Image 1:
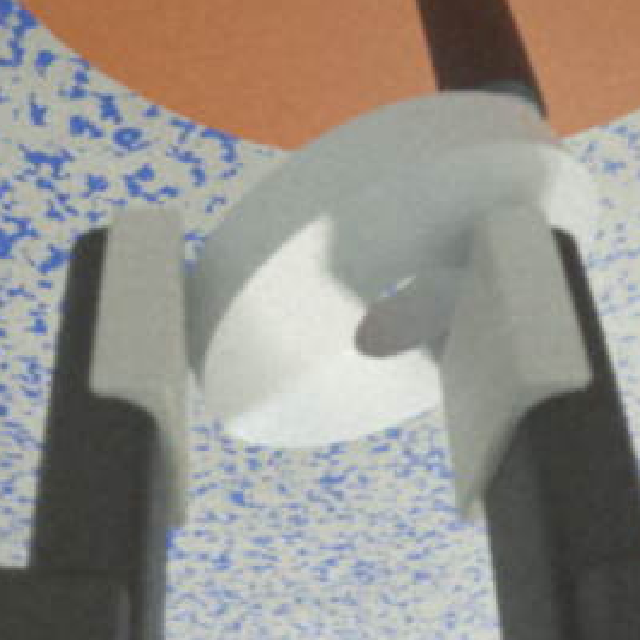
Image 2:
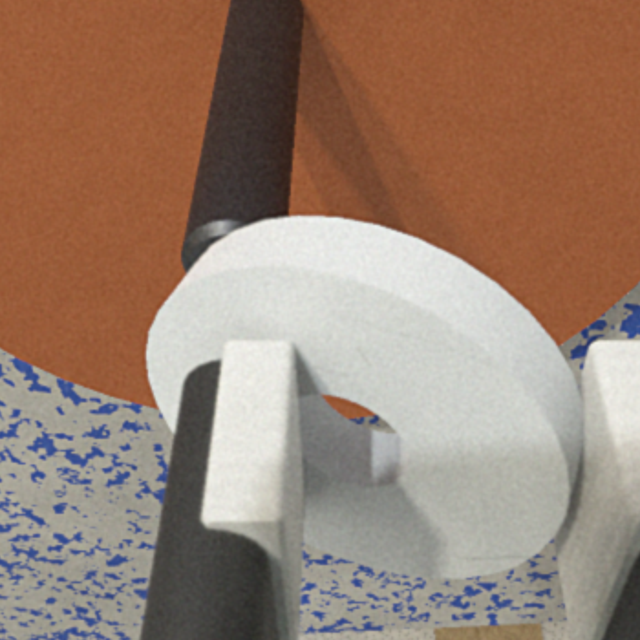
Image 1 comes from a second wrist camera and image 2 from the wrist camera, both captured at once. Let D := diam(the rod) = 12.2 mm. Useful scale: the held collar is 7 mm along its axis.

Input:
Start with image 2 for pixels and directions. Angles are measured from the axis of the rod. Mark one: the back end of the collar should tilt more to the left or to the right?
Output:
right

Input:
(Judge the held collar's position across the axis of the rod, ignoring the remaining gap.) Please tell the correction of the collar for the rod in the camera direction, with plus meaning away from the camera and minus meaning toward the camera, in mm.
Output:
+2.3 mm

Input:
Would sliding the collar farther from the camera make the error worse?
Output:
No

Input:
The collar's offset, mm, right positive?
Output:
15.8 mm

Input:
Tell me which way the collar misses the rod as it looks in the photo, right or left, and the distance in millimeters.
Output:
Right, 15.8 millimeters
